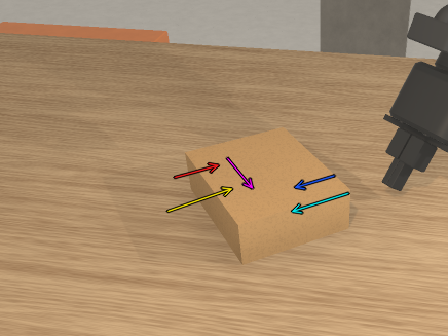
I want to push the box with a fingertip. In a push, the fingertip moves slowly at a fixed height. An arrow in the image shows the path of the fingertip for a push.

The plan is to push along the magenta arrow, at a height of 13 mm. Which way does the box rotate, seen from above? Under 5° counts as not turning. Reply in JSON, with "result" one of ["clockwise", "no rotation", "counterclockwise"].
{"result": "no rotation"}
